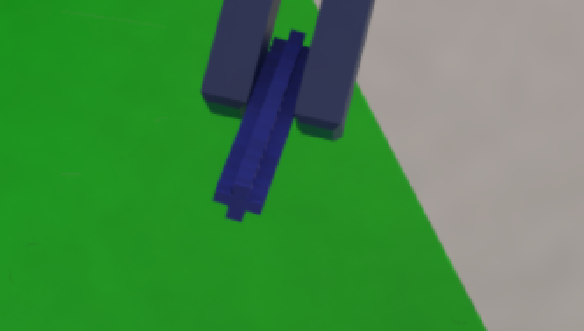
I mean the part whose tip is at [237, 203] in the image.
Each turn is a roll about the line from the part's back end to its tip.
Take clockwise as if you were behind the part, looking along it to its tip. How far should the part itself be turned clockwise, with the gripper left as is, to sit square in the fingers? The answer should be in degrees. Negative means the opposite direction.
4
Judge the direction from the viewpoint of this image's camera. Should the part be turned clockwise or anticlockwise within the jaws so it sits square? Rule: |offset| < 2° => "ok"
anticlockwise
